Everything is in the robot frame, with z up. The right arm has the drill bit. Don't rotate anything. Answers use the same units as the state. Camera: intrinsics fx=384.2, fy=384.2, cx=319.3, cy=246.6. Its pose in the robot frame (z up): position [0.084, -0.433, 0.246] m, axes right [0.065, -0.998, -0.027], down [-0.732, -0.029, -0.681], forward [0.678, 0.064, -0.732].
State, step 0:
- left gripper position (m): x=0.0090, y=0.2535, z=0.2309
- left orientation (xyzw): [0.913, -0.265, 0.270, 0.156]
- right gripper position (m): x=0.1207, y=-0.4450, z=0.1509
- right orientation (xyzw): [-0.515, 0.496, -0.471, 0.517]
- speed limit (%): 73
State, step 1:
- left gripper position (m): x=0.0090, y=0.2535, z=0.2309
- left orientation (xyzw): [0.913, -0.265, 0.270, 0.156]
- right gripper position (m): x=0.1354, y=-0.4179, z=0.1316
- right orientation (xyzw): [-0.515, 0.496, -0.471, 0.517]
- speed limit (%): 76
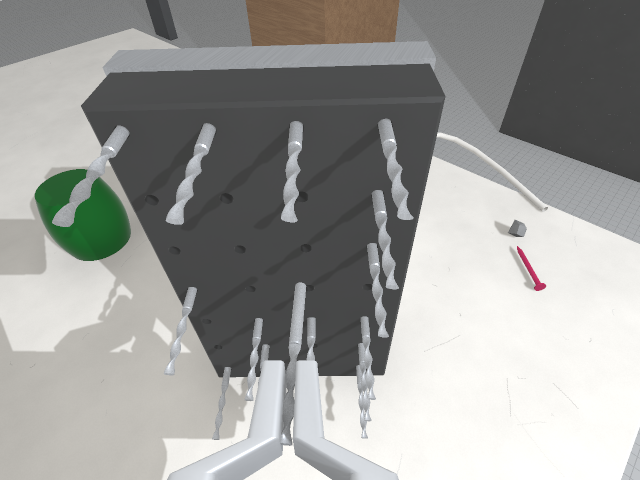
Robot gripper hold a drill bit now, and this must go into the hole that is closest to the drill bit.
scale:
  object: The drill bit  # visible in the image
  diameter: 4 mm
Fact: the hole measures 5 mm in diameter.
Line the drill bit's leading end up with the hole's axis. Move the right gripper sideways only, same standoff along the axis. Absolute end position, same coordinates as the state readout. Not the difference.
x=0.1355, y=-0.4191, z=0.1290

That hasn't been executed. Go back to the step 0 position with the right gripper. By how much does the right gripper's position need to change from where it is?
x=-0.0147, y=-0.0271, z=0.0193
